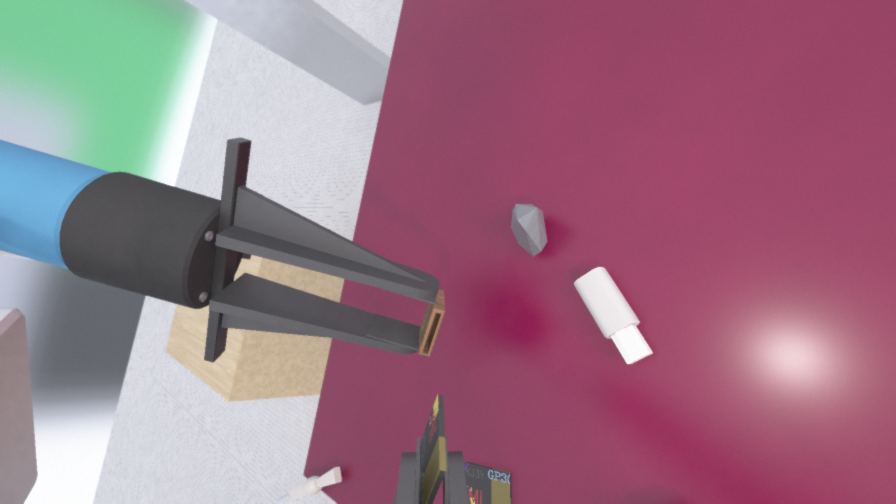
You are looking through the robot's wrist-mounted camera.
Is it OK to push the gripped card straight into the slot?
Yes. It's lined up and straight, so guide it straight in.
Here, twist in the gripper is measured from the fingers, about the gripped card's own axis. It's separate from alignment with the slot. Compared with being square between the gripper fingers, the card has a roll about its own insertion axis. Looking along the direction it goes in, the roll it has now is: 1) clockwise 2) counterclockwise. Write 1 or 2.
1
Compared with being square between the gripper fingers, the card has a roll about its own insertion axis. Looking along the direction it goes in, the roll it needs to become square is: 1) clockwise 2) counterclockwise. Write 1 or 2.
2
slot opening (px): (431, 333)
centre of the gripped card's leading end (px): (431, 418)
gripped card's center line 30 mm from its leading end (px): (431, 491)
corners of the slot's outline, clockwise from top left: (435, 312), (441, 313), (427, 354), (422, 352)
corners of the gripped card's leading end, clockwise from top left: (437, 393), (443, 394), (425, 442), (420, 441)
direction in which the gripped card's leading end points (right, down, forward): [-0.04, -0.37, 0.93]
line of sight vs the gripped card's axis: 44°
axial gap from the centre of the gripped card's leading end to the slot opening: 58 mm
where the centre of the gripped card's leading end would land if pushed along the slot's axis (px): (431, 333)
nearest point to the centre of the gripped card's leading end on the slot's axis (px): (431, 418)
